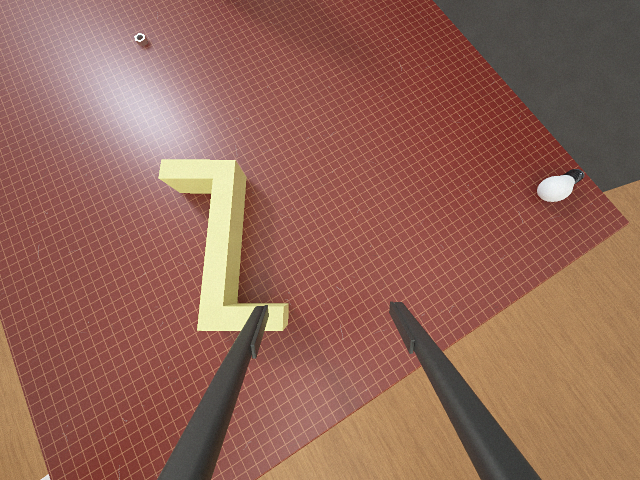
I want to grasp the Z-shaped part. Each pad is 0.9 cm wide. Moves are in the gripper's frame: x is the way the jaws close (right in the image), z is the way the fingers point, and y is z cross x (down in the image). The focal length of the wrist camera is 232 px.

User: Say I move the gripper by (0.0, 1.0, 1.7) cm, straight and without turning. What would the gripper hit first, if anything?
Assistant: The Z-shaped part

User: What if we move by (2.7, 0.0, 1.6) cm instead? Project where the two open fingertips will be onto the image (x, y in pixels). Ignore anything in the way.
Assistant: (311, 295) and (420, 292)

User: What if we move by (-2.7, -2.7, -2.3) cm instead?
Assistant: (200, 293) and (353, 289)

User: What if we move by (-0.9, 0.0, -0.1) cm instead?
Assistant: (253, 311) and (375, 308)
